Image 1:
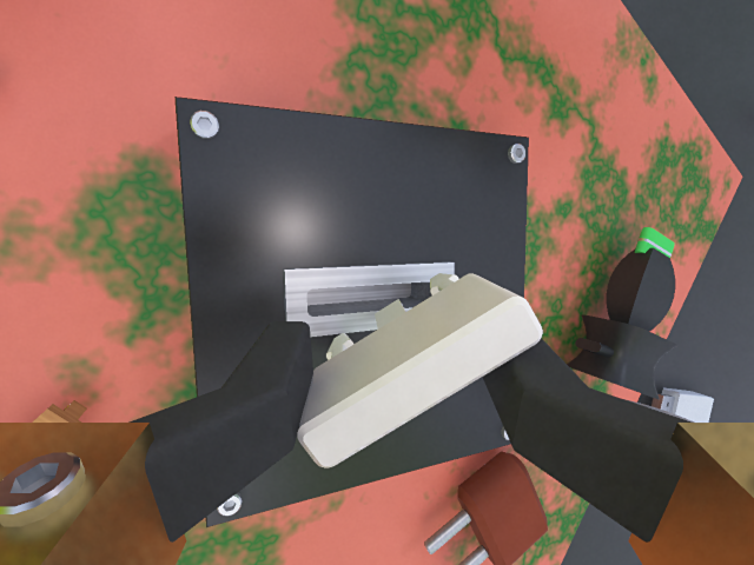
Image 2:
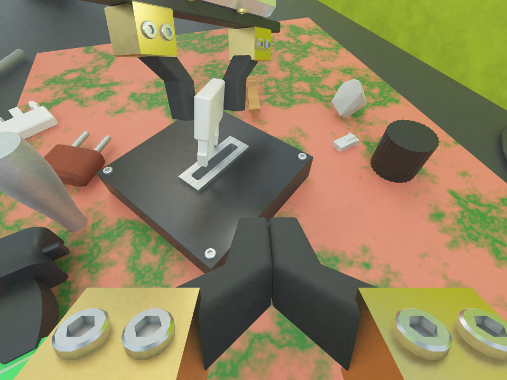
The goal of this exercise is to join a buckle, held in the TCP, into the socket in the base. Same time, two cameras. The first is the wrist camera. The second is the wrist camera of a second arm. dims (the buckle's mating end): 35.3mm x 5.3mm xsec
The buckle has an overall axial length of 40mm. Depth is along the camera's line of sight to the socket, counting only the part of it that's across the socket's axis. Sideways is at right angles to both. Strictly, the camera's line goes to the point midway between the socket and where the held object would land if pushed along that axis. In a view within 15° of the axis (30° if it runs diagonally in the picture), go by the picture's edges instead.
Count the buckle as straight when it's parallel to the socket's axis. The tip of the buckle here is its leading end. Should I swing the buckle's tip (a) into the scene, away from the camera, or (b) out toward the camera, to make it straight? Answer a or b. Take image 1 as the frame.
b

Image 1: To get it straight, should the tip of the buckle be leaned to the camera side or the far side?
Lean it 15° to the camera side.

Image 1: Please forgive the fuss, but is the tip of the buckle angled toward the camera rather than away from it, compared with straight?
No

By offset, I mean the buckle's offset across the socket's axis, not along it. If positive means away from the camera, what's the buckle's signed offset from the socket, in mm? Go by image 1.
+3 mm

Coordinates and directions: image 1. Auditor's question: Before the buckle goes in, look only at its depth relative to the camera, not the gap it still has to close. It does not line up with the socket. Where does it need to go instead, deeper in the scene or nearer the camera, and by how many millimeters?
Nearer the camera, 3 mm

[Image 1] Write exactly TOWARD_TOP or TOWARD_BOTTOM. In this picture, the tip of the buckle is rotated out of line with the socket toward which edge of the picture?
TOWARD_TOP

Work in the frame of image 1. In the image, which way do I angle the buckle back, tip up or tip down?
Tip down

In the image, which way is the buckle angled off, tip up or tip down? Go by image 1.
Tip up

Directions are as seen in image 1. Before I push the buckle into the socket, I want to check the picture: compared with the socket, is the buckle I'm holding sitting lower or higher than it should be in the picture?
lower

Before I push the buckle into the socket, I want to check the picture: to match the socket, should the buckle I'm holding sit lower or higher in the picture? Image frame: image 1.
higher

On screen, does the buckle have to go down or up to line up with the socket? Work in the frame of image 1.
Up

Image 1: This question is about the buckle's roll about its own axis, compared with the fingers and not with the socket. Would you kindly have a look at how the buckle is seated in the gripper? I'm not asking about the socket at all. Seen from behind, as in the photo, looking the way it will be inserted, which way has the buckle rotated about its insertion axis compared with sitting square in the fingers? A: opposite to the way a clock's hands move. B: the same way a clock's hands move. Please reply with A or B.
A

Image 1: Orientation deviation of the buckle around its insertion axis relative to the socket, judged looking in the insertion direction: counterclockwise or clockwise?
counterclockwise

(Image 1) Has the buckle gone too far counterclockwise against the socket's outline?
Yes

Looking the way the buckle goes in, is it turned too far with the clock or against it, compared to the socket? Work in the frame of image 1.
Against it
